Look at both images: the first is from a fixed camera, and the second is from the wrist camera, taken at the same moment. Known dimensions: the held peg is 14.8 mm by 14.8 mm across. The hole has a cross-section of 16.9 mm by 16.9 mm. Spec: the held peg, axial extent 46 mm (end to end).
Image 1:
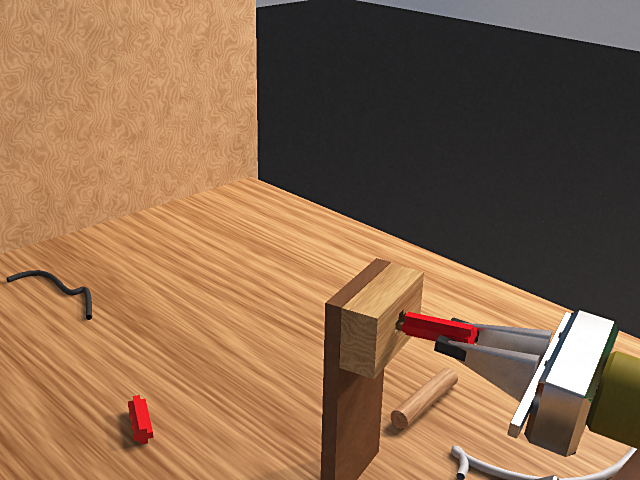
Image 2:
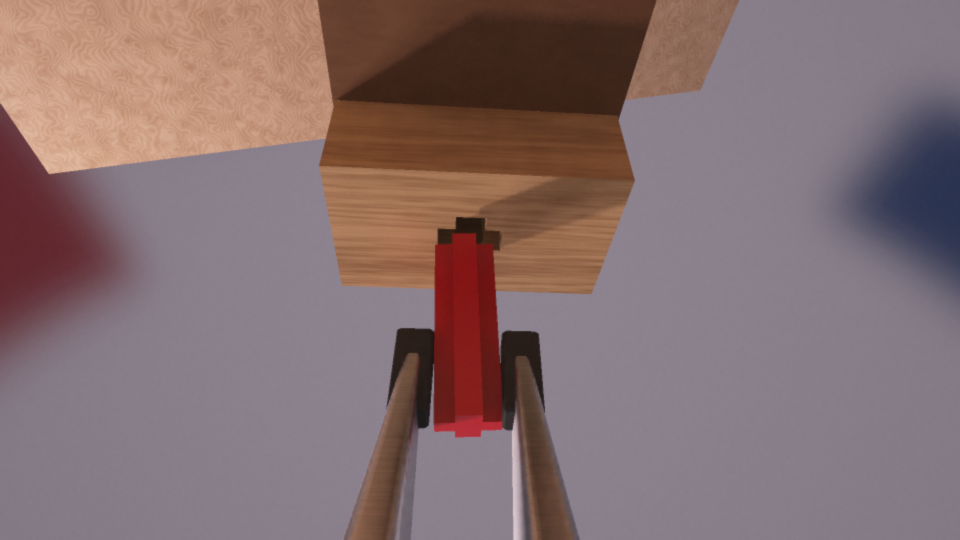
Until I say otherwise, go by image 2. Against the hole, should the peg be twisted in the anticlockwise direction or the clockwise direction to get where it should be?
clockwise
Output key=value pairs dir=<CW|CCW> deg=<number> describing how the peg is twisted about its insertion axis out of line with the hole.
dir=CCW deg=2.4
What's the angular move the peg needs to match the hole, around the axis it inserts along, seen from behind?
2.4 degrees clockwise
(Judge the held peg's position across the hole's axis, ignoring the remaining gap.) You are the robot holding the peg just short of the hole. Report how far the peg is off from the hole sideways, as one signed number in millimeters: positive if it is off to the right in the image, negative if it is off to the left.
-1.5 mm
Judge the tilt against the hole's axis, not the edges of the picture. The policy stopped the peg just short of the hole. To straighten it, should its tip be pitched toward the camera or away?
Its tip should be pitched away from the camera.
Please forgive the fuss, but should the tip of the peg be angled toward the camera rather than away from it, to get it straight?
No
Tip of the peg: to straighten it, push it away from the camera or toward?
Away
